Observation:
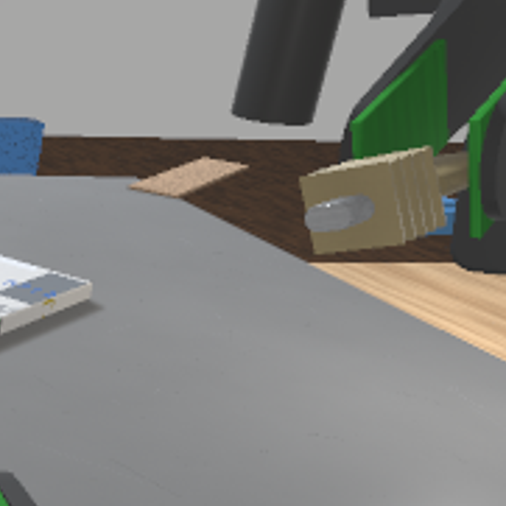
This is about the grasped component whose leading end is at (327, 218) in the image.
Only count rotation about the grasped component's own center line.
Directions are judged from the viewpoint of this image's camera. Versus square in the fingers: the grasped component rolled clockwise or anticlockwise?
anticlockwise
